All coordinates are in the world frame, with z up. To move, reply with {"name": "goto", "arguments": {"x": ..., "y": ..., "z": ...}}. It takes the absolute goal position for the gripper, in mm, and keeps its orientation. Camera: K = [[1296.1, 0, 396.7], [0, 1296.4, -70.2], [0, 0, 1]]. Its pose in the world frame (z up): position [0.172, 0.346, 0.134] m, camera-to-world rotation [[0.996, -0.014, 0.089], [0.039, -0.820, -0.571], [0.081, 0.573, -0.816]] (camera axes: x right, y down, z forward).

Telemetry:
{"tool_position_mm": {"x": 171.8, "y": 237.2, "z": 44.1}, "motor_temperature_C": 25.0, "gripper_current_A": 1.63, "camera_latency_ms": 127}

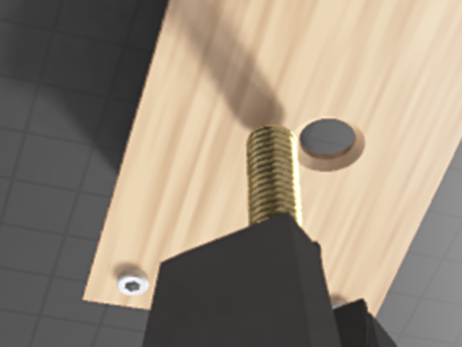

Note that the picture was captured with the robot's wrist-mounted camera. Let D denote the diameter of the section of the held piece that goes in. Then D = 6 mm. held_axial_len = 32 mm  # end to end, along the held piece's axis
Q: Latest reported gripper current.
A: 1.63 A

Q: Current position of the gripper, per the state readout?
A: {"x": 171.8, "y": 237.2, "z": 44.1}

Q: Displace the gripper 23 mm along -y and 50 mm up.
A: {"name": "goto", "arguments": {"x": 171.8, "y": 214.2, "z": 94.1}}
